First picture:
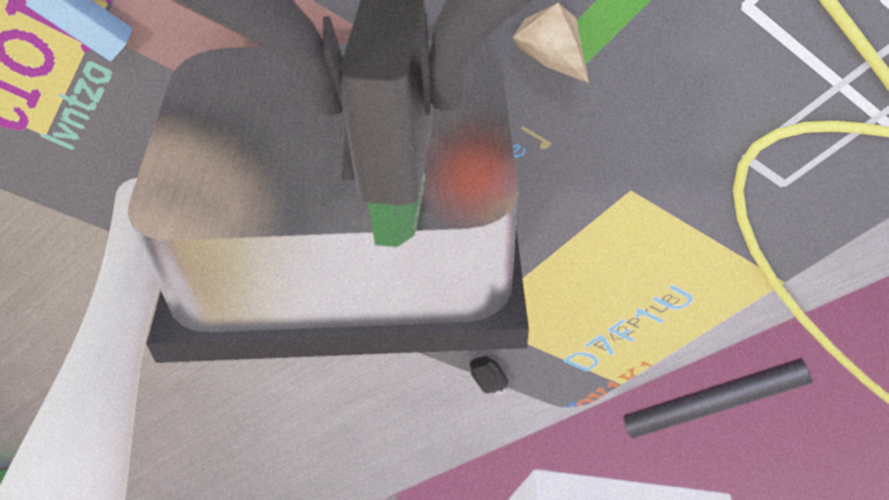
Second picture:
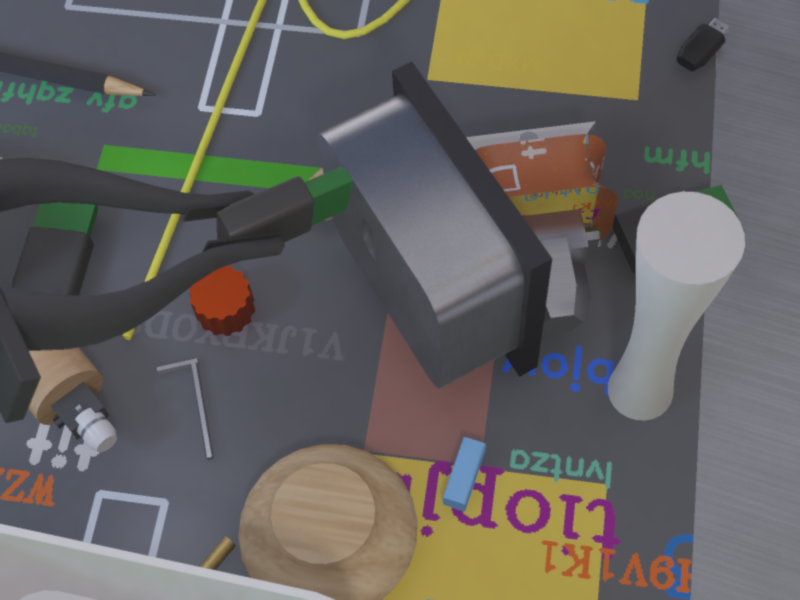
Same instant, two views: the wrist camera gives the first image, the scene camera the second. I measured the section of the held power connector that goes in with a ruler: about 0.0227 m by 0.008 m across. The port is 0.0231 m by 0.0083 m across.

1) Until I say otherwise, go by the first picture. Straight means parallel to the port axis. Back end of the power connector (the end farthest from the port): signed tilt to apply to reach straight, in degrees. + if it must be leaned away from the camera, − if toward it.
6°
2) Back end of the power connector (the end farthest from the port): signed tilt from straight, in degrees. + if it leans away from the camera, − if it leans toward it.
-6°
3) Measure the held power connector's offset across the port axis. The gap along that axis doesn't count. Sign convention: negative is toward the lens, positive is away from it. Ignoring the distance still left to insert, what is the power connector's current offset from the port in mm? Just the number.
-23.7
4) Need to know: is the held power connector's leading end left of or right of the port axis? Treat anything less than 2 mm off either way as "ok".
right
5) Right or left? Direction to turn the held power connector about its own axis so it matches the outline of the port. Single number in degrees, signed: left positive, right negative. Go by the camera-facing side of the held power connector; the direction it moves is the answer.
-9
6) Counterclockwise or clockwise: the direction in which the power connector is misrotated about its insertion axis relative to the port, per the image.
clockwise
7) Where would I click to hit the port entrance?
[361, 146]
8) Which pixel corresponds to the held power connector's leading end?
[402, 205]
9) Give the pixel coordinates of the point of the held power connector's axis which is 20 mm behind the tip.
[395, 140]
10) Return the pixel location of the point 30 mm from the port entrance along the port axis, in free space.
[346, 36]
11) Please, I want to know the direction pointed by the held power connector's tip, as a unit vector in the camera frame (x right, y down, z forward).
[0.02, 0.59, 0.81]
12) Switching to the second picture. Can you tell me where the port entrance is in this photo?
[368, 237]
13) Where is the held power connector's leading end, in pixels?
[344, 186]
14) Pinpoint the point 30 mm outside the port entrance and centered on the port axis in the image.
[294, 275]
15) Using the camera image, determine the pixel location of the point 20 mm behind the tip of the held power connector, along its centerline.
[293, 208]
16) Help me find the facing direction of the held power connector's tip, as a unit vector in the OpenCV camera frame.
[0.87, -0.41, 0.28]
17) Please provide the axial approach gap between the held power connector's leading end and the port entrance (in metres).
0.0022
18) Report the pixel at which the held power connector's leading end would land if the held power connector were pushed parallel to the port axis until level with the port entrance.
[350, 183]
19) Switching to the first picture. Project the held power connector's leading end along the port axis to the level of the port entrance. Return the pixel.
[402, 213]
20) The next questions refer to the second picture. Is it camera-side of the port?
Yes.
